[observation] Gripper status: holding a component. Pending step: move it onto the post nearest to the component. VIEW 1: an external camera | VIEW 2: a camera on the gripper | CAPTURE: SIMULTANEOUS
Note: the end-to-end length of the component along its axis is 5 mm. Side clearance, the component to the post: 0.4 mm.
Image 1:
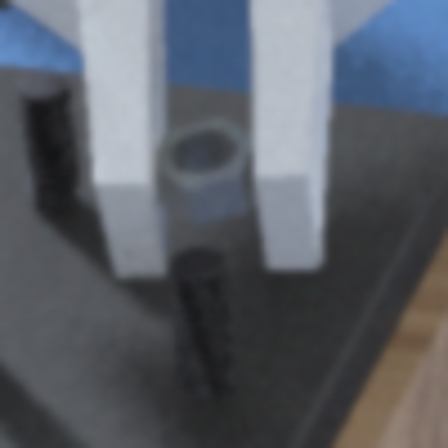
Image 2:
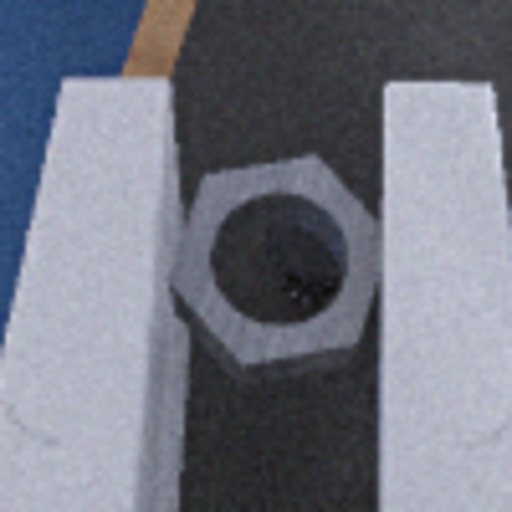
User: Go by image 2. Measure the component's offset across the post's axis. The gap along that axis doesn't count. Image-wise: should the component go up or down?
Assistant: Up
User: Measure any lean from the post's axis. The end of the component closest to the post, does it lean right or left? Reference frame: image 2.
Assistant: It leans left.
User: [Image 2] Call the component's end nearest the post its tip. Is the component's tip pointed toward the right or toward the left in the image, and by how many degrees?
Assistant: Toward the left, 4°
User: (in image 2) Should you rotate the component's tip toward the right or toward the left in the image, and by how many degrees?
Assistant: Toward the right, 4°
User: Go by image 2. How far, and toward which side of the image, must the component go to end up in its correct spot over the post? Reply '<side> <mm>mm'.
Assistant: right 2mm
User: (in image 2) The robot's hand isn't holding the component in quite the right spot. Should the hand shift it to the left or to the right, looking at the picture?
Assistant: It should shift it to the right.
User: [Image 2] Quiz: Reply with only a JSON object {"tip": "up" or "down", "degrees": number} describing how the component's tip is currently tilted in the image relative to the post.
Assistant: {"tip": "down", "degrees": 8}
